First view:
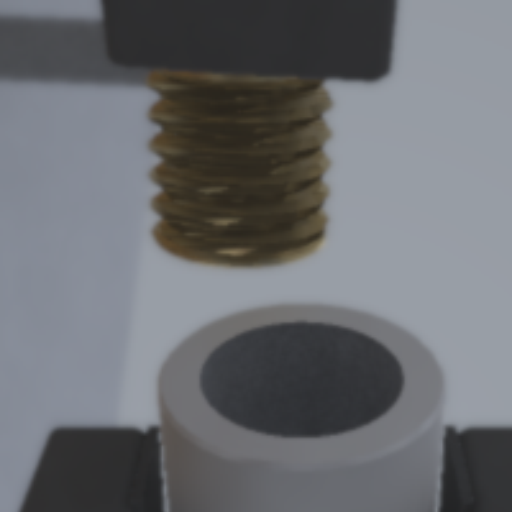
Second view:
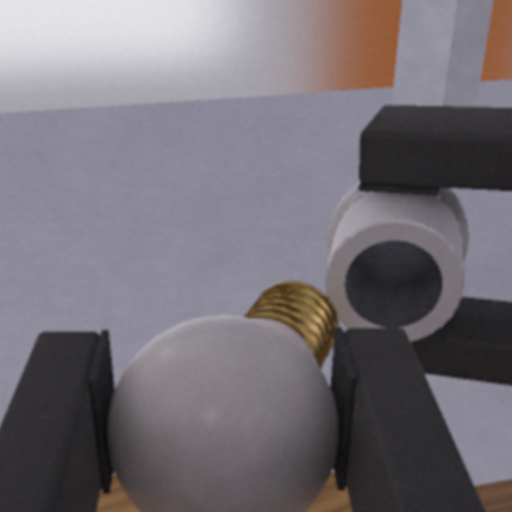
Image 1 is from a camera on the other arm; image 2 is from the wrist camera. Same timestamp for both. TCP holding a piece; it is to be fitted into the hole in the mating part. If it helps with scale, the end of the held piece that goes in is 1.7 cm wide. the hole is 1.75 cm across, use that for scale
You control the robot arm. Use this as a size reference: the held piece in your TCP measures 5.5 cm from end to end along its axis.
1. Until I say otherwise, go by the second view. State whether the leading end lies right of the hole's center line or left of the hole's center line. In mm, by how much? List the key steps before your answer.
Leading end at (297, 319), hole at (392, 285)
Gap along the axis ≈ 3.8 mm
Pushed straight in, it lands at (299, 310)
Its miss has a component of 86.4 px left
Scale that way ≈ 5.4 px/mm
Offset = 86.4 / 5.4 = 16.0 mm
So: Left, 16.0 mm
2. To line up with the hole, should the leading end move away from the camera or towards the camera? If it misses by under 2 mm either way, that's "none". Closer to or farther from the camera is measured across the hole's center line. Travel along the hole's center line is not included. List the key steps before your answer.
The second view: leading end at (297, 319), hole at (392, 285)
The first view: leading end at (240, 240), hole at (301, 376)
Let g be the gap along the axis, d the offset away from the second view's camera, and s the offset to the right in the second view
s ≈ -16.0 mm
In the second view it looks 7.3 mm out along the axis: 0.44 g + 0.89 d + 0.11 s = 7.3
In the first view it looks 12.8 mm out along the axis: 0.83 g + 0.09 d - 0.56 s = 12.8
Solving: g = 3.7 mm, d = 8.3 mm
So: Towards
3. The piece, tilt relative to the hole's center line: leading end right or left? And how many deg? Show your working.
Leading end at (297, 319)
50 mm back along its center line: (189, 481)
If it were straight, that would be at (245, 497)
The difference has a component of 58.0 px left
At about 7.31 px/mm, that's 58.0 / 7.31 = 7.9 mm
Its tail end leans asin(7.9 / 50) = 9° that way, so its leading end points right
So: Right, 9°
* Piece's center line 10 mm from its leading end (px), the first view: (240, 132)
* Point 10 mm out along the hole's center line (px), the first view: (301, 272)
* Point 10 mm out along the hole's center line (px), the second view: (390, 311)
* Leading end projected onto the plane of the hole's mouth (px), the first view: (241, 275)
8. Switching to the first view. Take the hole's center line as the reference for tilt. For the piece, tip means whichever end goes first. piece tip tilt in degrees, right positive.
-2
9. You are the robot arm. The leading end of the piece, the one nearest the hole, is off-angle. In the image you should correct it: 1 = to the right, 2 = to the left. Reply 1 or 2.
1
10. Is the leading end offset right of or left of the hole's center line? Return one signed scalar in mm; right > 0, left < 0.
-5.3
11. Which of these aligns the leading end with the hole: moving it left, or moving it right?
Right
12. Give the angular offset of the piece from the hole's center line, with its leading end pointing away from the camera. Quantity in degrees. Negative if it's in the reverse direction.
-9
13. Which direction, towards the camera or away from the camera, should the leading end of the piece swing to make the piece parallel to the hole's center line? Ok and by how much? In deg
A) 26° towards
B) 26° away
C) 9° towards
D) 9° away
D
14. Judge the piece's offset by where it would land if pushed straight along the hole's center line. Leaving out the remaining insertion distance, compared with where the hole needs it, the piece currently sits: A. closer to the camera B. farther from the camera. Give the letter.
B
